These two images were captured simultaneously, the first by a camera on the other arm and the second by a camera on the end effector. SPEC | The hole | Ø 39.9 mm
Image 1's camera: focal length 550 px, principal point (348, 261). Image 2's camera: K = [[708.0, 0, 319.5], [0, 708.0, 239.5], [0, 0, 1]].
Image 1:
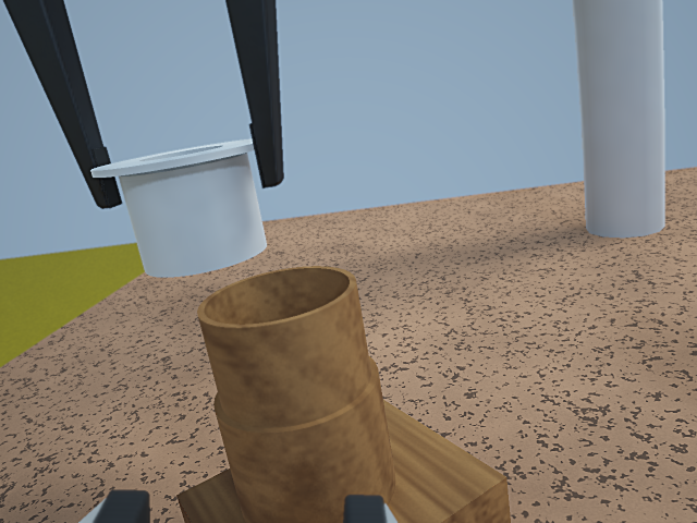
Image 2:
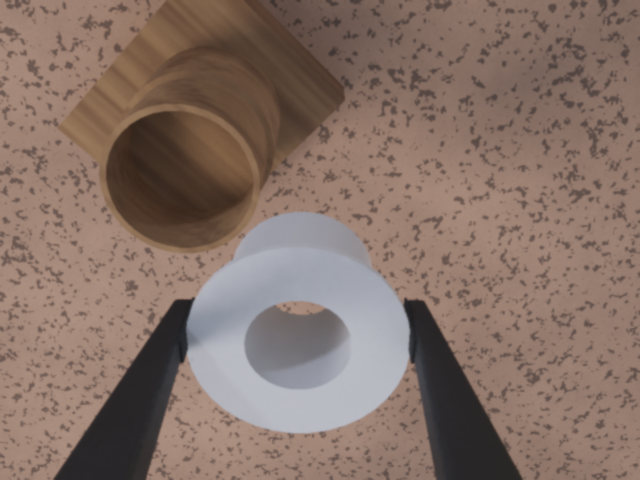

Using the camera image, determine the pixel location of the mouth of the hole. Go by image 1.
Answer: (277, 293)
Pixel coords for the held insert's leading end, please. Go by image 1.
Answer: (207, 256)
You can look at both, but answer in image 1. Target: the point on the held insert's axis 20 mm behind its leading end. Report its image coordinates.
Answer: (192, 196)
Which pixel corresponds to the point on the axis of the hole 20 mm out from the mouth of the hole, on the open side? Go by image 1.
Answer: (262, 222)
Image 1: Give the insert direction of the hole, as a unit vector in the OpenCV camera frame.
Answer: [0.16, 0.94, 0.29]
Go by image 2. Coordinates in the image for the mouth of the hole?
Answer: (179, 182)
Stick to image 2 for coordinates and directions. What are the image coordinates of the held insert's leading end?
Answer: (302, 275)
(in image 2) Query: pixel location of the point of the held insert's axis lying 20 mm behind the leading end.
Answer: (299, 315)
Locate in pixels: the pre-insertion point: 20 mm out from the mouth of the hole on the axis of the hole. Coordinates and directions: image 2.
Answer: (165, 212)
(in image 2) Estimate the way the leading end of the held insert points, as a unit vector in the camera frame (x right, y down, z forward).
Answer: [0.01, -0.45, 0.89]
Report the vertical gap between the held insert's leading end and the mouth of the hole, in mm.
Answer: 5.0
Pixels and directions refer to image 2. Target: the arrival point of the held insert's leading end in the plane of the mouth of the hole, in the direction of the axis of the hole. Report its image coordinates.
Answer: (302, 267)
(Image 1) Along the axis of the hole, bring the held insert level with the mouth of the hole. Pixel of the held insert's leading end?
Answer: (210, 270)
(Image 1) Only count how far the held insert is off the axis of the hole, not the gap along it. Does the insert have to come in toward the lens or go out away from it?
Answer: in
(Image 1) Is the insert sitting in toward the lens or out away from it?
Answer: out
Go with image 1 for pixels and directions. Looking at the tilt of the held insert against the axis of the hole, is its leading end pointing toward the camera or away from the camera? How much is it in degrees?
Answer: 0.4° toward
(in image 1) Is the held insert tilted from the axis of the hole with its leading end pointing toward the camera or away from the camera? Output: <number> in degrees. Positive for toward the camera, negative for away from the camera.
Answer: 0.4
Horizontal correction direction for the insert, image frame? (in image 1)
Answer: right
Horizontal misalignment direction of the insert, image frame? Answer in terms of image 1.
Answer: left
